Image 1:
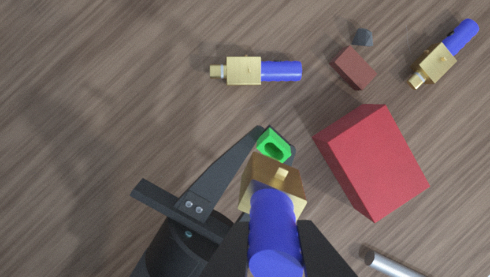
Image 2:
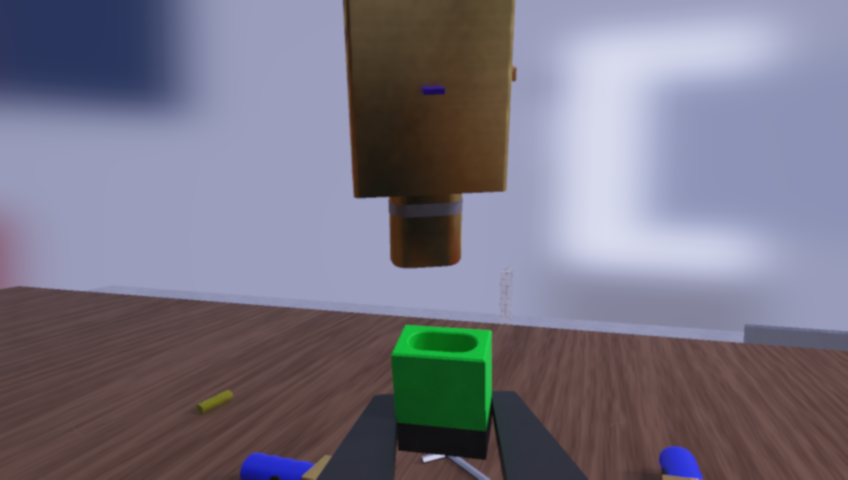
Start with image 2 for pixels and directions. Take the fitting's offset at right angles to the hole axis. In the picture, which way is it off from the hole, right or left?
left
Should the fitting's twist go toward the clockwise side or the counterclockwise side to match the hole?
clockwise
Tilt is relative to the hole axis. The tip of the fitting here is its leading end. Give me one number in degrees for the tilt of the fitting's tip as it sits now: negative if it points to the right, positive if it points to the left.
+2°
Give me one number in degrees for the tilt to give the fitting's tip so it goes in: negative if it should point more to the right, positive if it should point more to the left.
-2°
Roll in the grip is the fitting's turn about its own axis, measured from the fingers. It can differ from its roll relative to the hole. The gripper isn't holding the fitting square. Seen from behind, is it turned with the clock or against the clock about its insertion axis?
It's turned with the clock.
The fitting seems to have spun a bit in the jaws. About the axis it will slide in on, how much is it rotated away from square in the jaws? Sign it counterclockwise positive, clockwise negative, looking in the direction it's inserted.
-27°
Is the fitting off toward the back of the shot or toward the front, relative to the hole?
Toward the front
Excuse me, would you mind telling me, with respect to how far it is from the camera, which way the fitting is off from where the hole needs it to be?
Too near the camera
